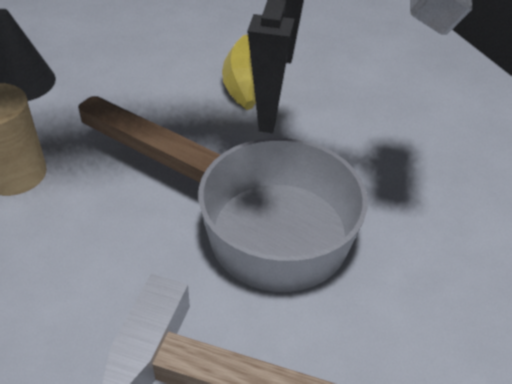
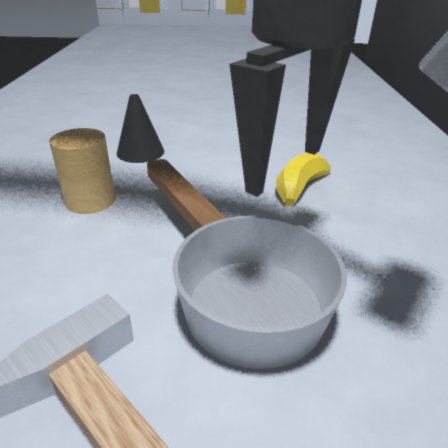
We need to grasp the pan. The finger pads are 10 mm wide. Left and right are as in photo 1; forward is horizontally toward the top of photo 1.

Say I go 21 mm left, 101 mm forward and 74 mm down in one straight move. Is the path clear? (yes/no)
no
